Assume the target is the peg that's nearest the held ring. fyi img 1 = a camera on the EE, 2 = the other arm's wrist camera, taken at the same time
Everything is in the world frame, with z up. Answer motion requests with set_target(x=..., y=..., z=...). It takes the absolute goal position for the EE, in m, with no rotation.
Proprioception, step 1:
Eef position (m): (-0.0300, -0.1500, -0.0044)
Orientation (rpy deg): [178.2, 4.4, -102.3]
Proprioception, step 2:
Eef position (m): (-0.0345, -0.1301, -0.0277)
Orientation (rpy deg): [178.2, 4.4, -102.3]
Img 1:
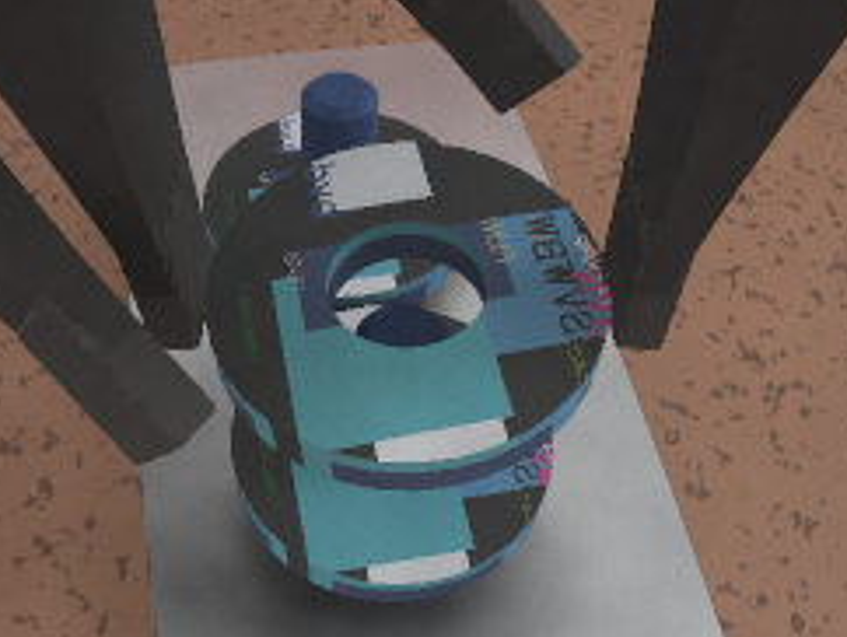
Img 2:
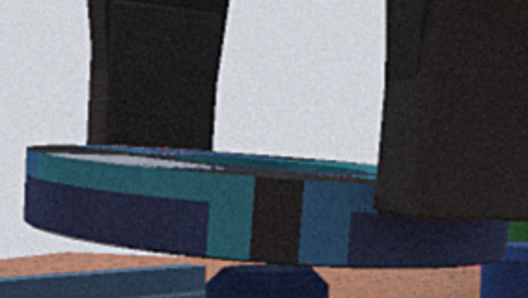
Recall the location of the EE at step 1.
(-0.0300, -0.1500, -0.0044)
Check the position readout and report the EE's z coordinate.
-0.0277 m
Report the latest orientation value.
[178.2, 4.4, -102.3]
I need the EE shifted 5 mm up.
set_target(x=-0.0345, y=-0.1301, z=-0.0227)
